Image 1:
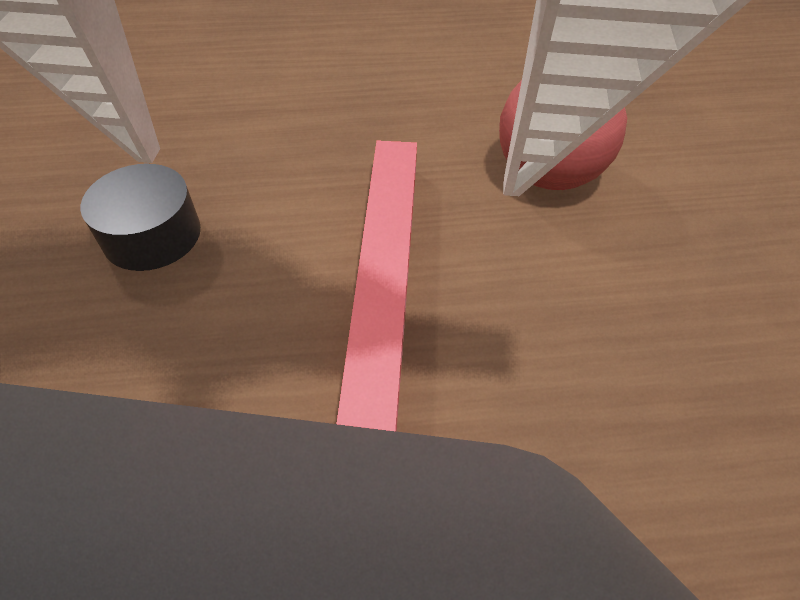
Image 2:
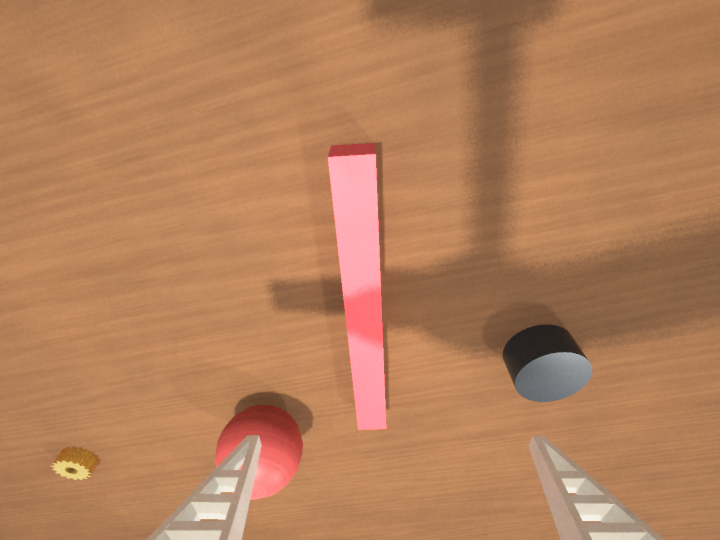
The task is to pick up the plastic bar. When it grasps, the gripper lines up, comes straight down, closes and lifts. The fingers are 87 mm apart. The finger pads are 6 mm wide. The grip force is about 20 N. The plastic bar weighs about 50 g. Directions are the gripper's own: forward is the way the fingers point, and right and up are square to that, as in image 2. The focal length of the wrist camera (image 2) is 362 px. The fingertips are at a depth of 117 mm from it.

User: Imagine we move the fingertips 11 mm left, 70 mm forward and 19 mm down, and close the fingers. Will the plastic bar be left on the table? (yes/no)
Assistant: yes

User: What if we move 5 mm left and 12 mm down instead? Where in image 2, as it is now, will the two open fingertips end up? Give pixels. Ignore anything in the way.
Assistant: [249, 460] and [505, 461]

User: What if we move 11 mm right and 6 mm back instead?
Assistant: [292, 457] and [575, 458]
